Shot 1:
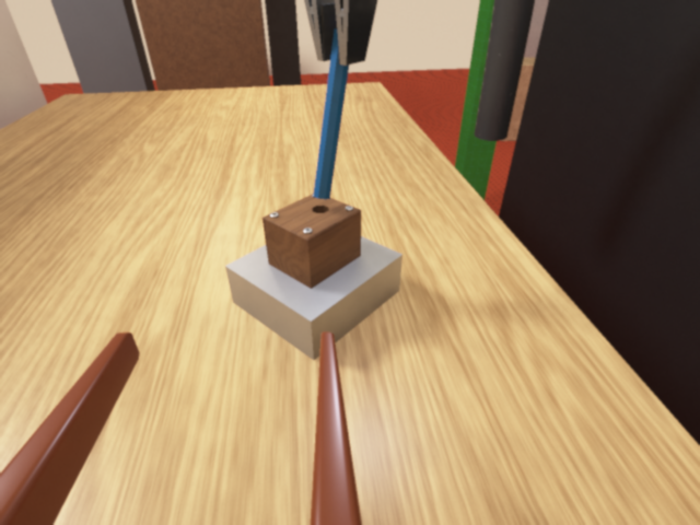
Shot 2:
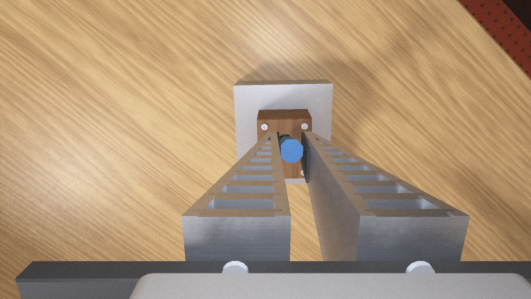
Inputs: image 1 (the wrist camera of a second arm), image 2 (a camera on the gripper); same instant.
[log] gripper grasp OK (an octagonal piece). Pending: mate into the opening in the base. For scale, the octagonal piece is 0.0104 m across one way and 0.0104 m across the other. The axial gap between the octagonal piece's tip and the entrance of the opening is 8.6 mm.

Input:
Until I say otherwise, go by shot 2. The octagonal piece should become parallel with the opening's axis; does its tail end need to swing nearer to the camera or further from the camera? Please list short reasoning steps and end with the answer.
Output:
Tip at (286, 143)
50 mm back along its center line: (288, 146)
If it were straight, that would be at (289, 168)
The difference has a component of 21.2 px nearer to the camera
At about 1.66 px/mm, that's 21.2 / 1.66 = 12.8 mm
Its tail end leans asin(12.8 / 50) = 15° that way, so its tip points further from the camera
Final answer: further

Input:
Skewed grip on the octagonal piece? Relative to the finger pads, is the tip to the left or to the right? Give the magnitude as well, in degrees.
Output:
right, 2°
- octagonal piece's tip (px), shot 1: (321, 196)
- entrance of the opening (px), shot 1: (320, 209)
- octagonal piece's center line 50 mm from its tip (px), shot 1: (333, 111)
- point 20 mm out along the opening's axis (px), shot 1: (319, 179)
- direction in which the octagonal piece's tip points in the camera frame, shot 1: [-0.15, 0.91, 0.39]
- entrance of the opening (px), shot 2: (285, 141)
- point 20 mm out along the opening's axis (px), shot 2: (286, 149)
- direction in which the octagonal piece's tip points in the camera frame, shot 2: [0.03, -0.06, 1.00]
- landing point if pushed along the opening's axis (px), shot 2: (286, 140)
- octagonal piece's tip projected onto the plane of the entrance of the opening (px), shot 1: (322, 209)
